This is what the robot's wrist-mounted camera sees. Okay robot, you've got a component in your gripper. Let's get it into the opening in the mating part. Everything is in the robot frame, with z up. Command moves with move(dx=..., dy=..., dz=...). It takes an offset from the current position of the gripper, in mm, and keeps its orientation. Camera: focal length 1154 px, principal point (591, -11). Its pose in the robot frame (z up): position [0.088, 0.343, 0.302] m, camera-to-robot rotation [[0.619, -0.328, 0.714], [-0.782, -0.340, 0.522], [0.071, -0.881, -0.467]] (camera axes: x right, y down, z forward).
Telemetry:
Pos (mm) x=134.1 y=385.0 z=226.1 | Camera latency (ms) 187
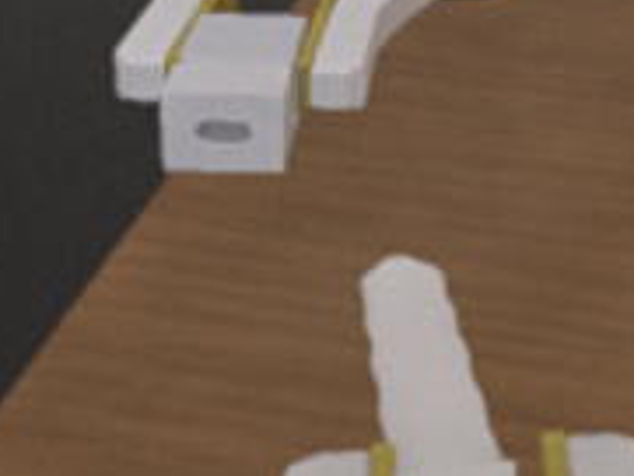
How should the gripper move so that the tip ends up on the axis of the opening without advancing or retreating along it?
move(dx=-12.1, dy=14.8, dz=16.1)
